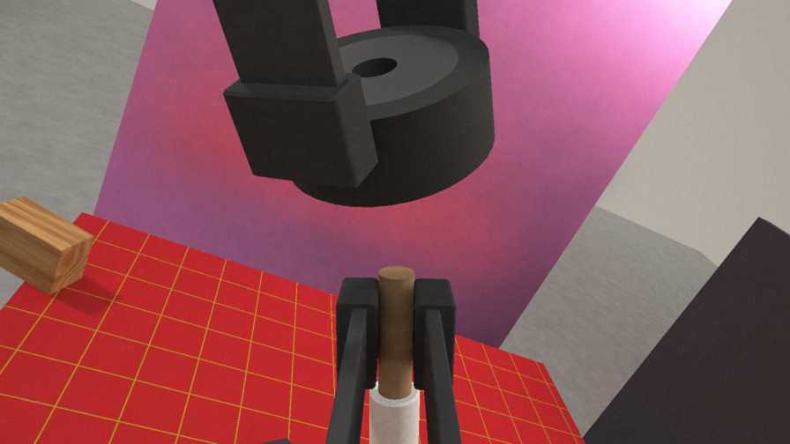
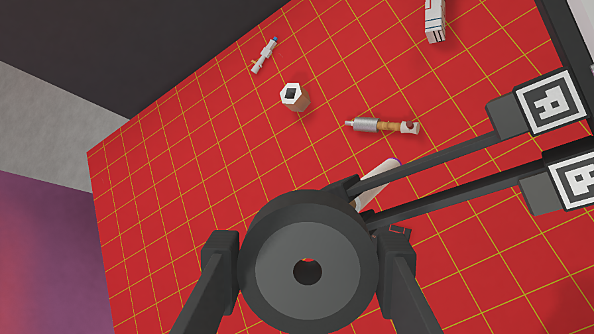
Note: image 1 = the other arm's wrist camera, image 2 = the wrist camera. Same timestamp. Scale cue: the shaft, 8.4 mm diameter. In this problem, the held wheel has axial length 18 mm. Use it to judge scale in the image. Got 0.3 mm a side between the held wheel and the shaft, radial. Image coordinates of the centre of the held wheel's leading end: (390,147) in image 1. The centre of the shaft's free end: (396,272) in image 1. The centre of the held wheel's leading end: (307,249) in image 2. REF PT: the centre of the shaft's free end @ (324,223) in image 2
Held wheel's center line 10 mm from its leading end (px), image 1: (381,104)
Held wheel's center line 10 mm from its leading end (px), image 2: (307,261)
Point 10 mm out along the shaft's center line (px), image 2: (315,230)
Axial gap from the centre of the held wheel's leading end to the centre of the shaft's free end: 30.5 mm
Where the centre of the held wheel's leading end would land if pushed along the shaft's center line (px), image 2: (336,223)
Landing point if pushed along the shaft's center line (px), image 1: (388,280)
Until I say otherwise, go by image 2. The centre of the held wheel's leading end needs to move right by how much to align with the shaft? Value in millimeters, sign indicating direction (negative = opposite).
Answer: -5.1
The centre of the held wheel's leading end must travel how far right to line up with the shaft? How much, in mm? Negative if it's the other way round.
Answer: -5.1
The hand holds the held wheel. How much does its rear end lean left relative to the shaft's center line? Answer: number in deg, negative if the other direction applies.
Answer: -22
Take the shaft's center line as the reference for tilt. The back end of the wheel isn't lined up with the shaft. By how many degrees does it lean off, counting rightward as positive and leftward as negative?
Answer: +22°
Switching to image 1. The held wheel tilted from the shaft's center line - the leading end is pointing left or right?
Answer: Right
